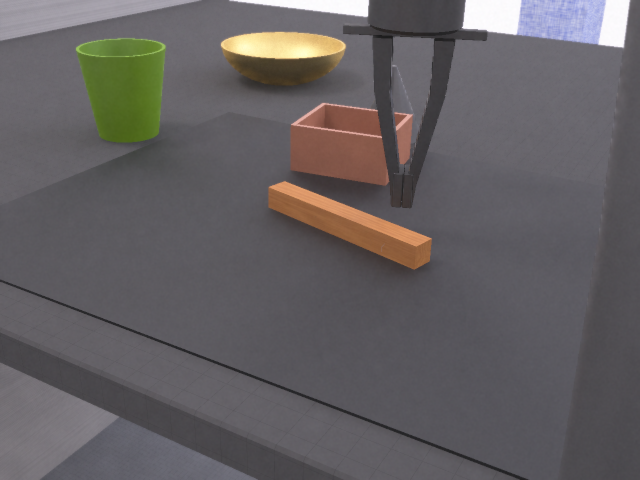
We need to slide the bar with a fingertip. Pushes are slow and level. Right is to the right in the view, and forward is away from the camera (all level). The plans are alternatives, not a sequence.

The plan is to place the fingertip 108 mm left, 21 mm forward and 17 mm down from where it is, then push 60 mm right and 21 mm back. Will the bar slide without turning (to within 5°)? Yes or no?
No

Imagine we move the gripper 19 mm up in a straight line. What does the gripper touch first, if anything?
Nothing

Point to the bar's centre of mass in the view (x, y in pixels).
[344, 221]

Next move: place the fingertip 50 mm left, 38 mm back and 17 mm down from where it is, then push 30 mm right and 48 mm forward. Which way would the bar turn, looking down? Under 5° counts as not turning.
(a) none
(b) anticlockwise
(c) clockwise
b

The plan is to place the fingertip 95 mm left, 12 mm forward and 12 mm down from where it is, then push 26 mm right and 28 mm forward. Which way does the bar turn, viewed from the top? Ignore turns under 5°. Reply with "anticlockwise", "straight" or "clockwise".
clockwise

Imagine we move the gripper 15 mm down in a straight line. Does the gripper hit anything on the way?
No

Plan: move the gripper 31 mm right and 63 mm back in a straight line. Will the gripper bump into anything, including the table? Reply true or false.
false

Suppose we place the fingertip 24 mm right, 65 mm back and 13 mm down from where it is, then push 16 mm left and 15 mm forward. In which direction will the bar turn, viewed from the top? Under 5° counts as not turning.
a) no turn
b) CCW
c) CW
a

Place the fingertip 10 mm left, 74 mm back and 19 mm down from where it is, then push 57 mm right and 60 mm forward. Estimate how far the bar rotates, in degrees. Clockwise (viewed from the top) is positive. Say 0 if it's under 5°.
-36
